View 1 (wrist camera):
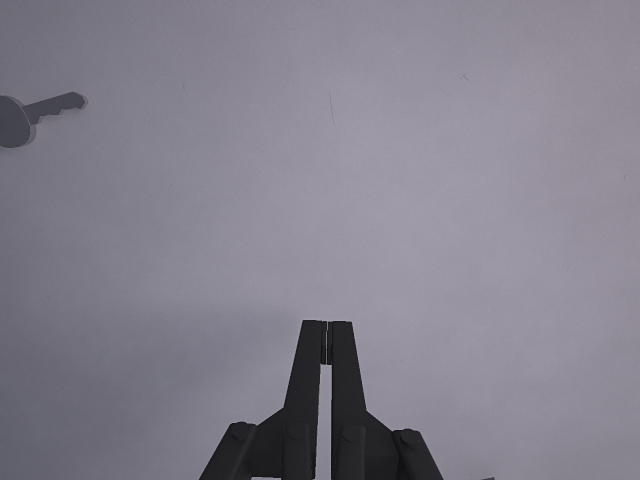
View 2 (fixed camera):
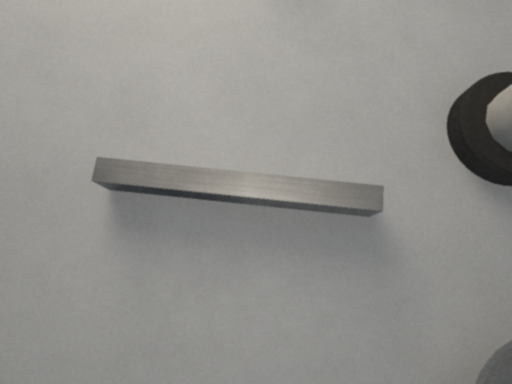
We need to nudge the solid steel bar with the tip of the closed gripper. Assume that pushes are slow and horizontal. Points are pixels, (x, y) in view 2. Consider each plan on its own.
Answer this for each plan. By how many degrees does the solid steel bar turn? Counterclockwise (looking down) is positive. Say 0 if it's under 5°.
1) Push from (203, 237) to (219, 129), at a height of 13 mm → -34
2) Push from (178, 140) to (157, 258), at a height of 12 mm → 36
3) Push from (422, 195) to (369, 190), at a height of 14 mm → 0
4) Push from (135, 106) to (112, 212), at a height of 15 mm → 20
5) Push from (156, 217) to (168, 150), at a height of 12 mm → -22
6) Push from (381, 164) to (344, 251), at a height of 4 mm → -26
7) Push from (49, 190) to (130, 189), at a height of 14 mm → 0
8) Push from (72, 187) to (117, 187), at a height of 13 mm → 0
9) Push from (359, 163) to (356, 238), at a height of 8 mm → -21
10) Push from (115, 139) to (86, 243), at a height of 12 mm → 22
